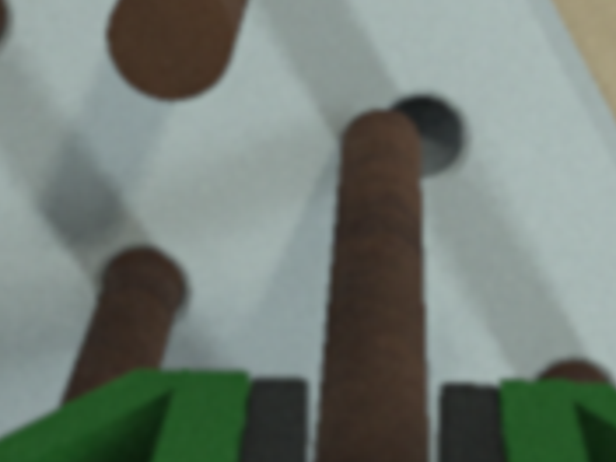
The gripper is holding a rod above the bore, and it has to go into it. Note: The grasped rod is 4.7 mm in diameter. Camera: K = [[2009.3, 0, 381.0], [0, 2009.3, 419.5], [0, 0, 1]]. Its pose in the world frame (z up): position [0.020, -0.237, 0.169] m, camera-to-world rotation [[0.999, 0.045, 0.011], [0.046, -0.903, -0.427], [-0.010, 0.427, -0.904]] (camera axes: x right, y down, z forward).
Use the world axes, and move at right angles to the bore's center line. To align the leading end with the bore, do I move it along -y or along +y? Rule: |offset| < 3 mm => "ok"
ok

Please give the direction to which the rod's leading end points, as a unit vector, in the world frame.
[0.00, 0.00, -1.00]

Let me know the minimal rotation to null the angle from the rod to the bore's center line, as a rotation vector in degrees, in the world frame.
[0, 0, 0]

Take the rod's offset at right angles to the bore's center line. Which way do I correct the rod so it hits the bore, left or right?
right

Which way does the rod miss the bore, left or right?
left

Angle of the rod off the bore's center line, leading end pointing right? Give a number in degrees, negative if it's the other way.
0

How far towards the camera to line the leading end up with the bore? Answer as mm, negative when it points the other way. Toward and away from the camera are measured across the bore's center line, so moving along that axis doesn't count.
0.0

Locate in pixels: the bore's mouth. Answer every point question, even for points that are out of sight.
(420, 139)

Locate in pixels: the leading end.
(380, 147)

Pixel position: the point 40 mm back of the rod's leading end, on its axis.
(371, 454)

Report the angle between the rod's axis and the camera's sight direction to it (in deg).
18°

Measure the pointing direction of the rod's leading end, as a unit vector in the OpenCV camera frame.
[0.01, -0.43, 0.90]

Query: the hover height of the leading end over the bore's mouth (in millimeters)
1.7 mm

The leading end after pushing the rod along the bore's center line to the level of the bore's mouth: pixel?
(381, 138)
